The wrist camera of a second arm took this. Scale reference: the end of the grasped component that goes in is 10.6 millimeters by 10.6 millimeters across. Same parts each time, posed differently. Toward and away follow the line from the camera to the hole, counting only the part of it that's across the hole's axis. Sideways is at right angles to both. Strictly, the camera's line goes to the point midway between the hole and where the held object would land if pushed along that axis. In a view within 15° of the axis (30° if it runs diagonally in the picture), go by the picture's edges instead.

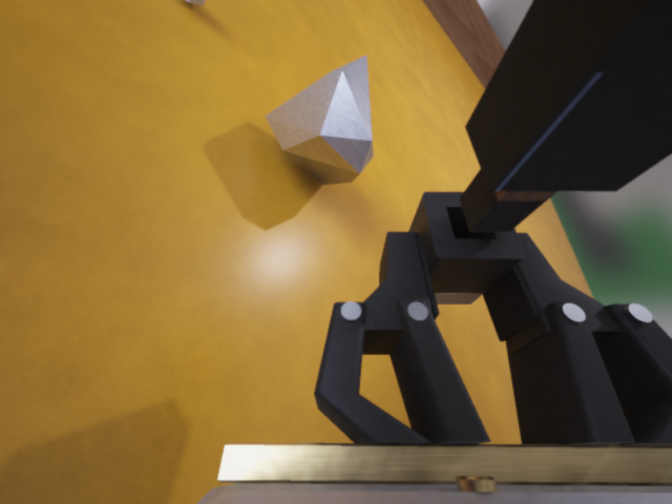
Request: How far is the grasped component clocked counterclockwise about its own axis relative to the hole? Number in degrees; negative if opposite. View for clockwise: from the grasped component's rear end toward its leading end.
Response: +3

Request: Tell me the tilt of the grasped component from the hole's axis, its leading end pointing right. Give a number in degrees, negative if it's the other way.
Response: -5

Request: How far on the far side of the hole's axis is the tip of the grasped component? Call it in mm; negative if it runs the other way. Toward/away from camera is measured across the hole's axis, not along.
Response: +2.2
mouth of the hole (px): (470, 222)

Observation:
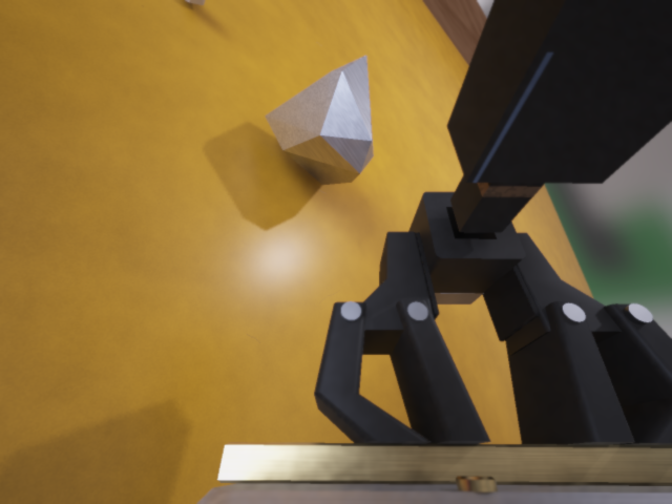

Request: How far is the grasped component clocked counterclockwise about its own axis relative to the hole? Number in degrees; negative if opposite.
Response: 0

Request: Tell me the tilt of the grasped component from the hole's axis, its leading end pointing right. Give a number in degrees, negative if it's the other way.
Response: 0

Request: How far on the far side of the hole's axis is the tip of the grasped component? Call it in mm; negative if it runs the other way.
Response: 0.0
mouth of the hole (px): (470, 222)

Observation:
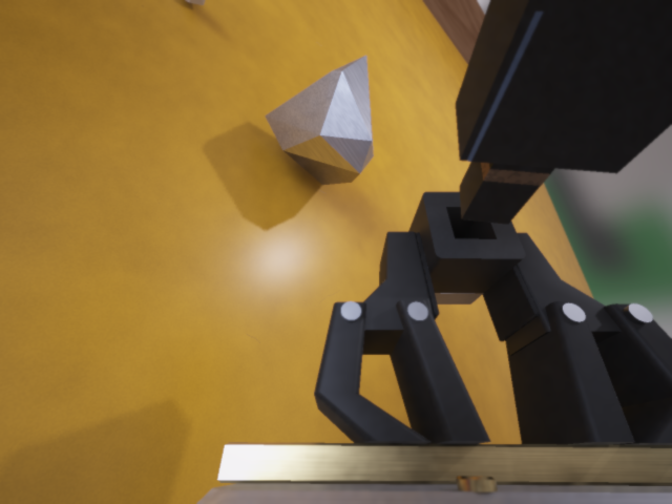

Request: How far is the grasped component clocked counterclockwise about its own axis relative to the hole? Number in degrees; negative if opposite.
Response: -10

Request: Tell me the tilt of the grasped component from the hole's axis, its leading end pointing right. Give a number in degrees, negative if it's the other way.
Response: +1

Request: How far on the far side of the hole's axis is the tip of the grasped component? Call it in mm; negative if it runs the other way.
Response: 0.0
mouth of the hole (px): (470, 222)
